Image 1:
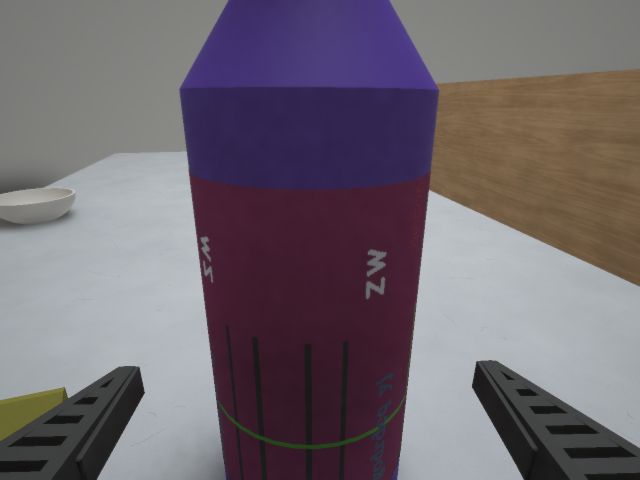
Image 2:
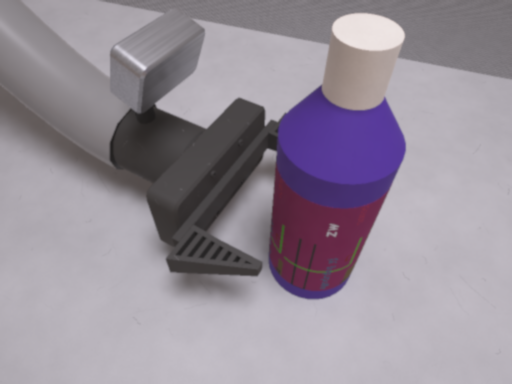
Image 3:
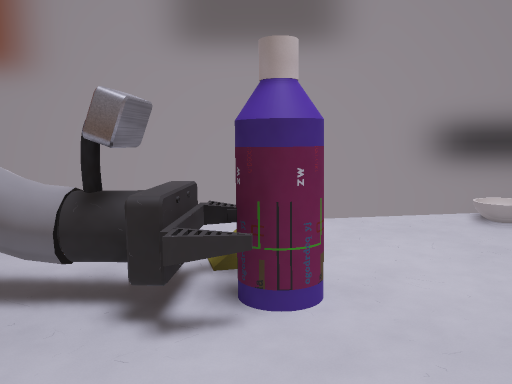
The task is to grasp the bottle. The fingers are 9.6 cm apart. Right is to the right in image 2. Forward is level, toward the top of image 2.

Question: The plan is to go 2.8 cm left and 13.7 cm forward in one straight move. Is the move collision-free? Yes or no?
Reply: Yes
